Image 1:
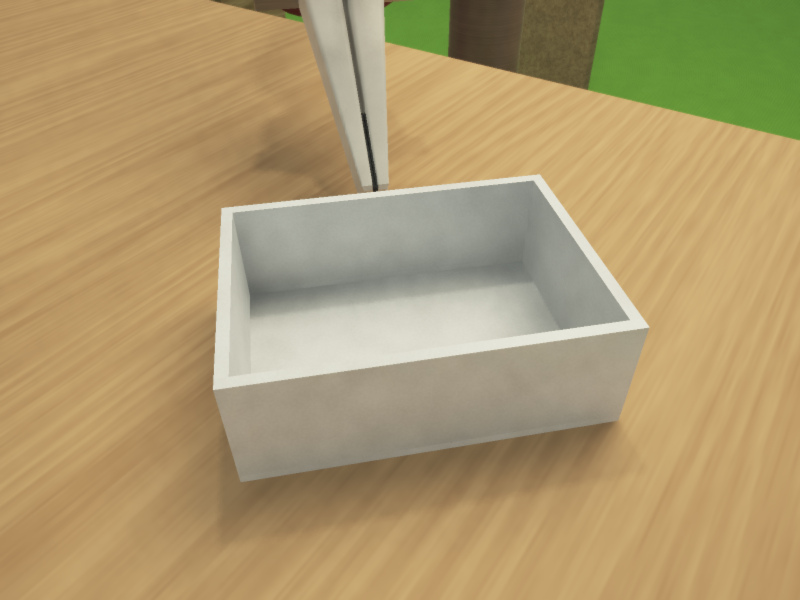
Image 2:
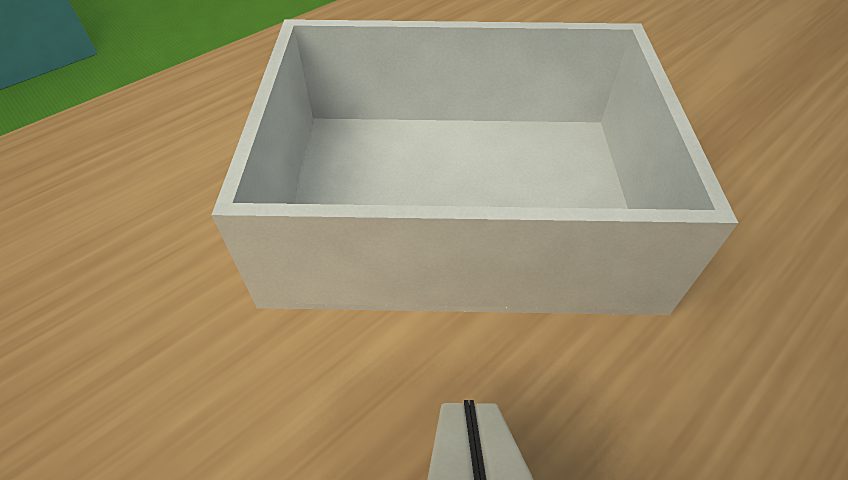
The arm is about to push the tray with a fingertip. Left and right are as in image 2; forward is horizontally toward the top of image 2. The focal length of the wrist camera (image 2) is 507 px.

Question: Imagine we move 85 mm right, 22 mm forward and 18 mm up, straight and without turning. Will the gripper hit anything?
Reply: No
